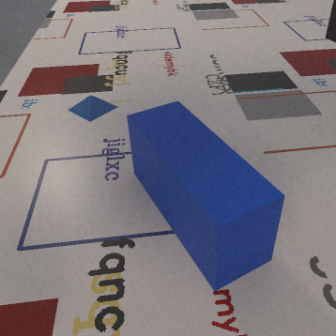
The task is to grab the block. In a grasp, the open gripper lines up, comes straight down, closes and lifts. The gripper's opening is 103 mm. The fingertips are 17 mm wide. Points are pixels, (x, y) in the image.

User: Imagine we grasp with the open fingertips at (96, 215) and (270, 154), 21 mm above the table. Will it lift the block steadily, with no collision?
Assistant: Yes.
